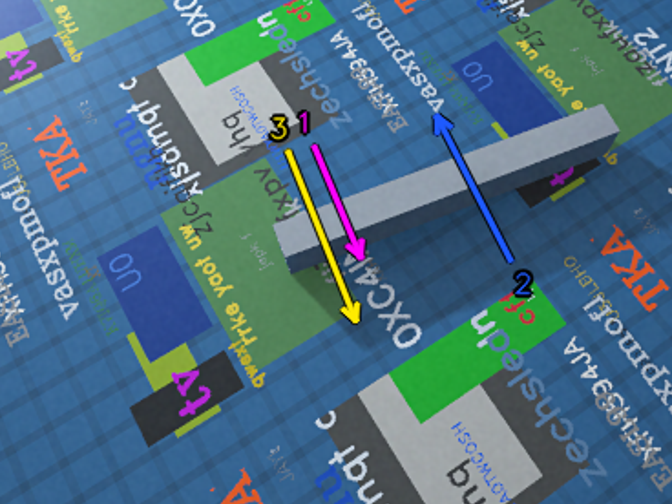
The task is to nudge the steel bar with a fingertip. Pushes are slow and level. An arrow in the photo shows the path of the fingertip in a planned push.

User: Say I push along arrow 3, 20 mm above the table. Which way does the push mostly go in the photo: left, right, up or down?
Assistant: down

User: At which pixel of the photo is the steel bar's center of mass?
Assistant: [450, 186]

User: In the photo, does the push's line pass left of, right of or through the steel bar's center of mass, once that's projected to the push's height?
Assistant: Left of it

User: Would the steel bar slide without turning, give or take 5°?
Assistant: No
